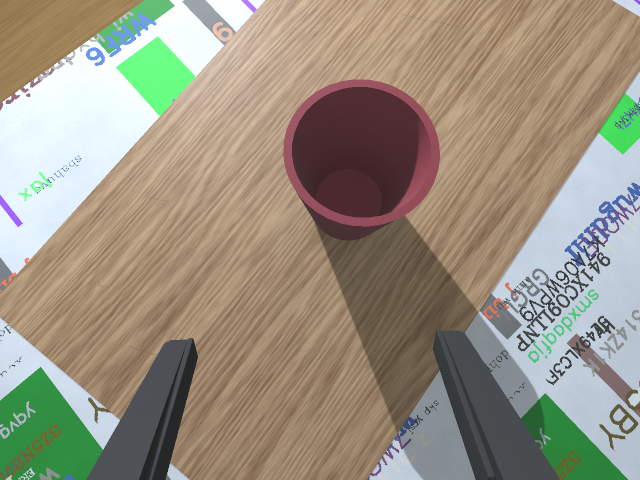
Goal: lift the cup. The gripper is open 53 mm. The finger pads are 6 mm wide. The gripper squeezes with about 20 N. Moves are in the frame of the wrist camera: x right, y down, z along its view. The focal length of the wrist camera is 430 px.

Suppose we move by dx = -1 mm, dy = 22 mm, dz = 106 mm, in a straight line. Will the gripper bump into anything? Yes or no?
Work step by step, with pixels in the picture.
Path of the gripper's tip: [315, 343] to [315, 335]
Height above the table: 138 mm to 29 mm
Nothing is in the way.
Answer: No
